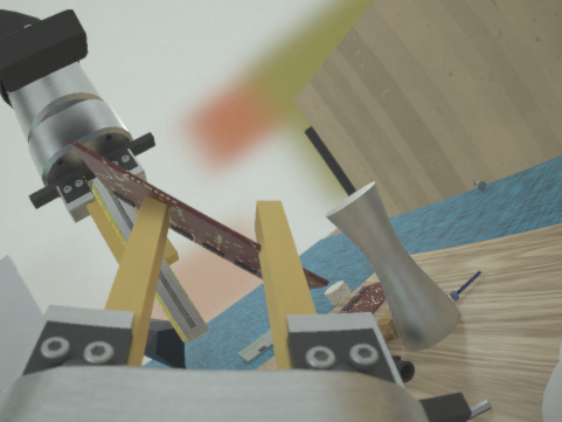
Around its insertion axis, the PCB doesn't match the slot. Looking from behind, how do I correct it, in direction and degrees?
Clockwise by 28°
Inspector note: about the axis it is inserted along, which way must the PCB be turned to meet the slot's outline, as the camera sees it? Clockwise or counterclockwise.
clockwise
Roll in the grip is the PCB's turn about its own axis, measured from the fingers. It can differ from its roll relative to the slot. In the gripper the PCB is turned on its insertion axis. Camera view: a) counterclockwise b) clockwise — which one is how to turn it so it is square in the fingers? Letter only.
a
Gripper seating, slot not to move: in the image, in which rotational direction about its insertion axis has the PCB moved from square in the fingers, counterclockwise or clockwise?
Clockwise
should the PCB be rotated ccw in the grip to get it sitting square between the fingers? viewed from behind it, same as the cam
yes
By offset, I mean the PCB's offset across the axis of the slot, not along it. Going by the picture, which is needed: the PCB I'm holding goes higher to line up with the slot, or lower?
higher
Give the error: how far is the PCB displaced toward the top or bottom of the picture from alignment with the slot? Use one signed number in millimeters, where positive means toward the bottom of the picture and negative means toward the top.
+1.5 mm
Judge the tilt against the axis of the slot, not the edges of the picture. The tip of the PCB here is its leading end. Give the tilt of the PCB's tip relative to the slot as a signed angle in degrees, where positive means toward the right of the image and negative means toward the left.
+8°
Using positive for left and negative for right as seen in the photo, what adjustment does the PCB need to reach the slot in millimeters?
+22.0 mm
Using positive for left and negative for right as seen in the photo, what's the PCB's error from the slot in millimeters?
-22.0 mm
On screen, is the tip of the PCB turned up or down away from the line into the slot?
up
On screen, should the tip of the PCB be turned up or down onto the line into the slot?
down
